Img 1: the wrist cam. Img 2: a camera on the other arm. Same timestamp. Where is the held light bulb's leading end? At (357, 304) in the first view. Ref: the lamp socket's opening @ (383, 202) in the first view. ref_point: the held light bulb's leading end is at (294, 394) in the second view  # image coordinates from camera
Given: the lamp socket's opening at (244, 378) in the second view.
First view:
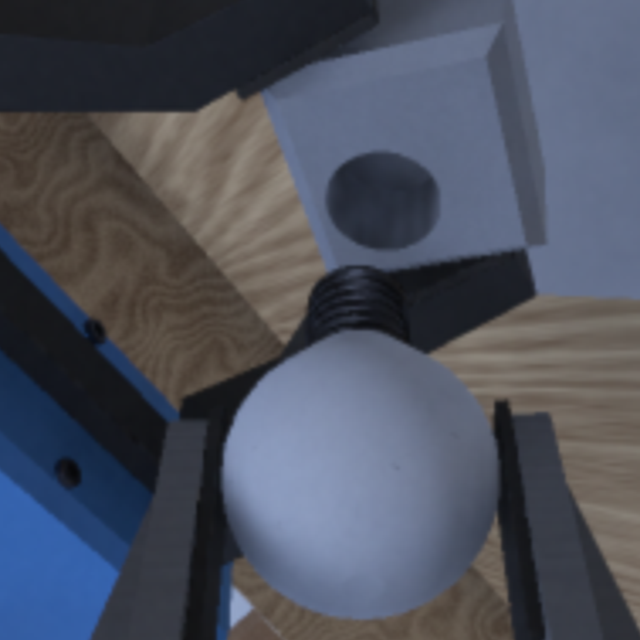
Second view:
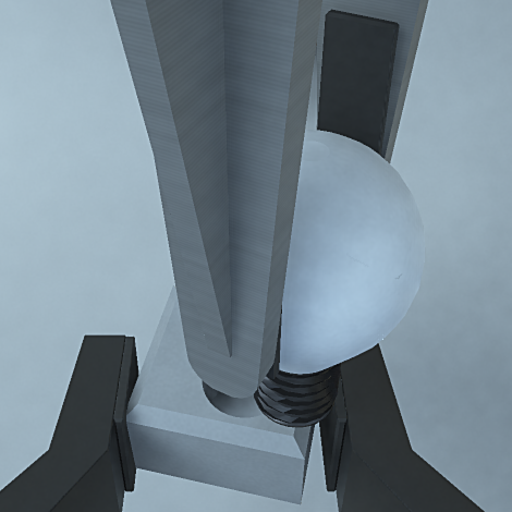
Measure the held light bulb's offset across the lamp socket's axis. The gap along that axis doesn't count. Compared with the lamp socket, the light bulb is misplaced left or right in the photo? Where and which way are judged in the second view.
Right
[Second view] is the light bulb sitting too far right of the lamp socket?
yes
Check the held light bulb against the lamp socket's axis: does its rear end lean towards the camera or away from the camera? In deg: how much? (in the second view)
7° away
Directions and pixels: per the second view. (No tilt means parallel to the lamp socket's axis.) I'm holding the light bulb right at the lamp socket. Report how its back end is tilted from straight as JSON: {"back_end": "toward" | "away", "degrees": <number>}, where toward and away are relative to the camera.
{"back_end": "away", "degrees": 7}
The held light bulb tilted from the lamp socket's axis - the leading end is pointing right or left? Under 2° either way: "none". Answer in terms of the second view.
none
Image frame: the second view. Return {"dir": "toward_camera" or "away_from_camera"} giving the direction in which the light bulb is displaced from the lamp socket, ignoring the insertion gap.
{"dir": "toward_camera"}
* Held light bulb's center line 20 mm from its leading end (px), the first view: (359, 405)
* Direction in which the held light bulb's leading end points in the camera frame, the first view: [-0.02, -0.71, 0.70]
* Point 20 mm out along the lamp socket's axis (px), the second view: (242, 311)
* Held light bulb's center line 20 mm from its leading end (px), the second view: (300, 310)
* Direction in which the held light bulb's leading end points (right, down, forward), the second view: [0.01, 0.77, 0.63]
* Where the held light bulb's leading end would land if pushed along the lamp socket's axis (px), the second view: (293, 417)
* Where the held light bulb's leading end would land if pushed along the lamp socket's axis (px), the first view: (362, 268)
